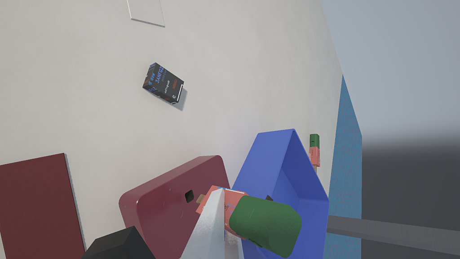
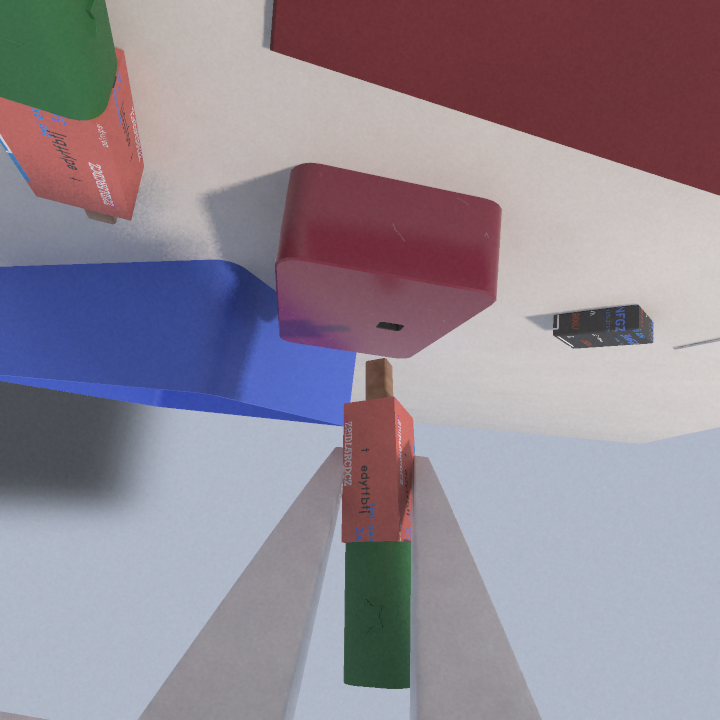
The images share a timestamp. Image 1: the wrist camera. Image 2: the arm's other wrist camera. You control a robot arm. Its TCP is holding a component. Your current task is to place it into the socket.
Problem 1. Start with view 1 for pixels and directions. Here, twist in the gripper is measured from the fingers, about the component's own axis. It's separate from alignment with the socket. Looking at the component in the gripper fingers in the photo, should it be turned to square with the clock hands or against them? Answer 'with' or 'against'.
with
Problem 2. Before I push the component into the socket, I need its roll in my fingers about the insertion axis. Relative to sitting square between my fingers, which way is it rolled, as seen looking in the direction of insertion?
Counterclockwise
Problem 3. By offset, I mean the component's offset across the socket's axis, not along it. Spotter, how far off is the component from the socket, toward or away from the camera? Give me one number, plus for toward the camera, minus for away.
-1.2 mm
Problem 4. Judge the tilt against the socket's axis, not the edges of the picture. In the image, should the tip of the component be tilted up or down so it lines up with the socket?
down
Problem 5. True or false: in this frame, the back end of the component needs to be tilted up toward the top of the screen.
True
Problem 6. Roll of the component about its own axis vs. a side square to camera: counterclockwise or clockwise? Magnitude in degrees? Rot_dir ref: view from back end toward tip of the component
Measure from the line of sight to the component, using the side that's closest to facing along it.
Can't tell exactly from this view: probably between 41 deg clockwise and 8 deg clockwise. A closer look or another angle would help.
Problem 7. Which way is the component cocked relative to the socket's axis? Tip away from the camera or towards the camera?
Away
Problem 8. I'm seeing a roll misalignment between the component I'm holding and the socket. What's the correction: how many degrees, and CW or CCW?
32° CW
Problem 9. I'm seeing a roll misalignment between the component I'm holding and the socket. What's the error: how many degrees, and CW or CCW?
32° CCW
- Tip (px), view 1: [201, 200]
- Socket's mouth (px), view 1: [189, 196]
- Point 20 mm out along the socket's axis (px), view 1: [207, 198]
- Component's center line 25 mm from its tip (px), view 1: [218, 206]
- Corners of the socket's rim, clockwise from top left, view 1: [184, 194], [191, 189], [194, 198], [187, 203]
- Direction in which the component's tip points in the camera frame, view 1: [-0.56, 0.13, 0.82]
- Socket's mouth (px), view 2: [389, 326]
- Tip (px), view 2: [378, 363]
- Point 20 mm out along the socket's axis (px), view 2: [383, 386]
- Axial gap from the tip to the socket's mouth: 13.0 mm
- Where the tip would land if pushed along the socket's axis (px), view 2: [383, 325]
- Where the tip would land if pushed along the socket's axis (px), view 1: [190, 198]
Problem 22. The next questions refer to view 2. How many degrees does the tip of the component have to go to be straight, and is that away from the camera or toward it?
15°, toward the camera
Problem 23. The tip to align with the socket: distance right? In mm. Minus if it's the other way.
2.2
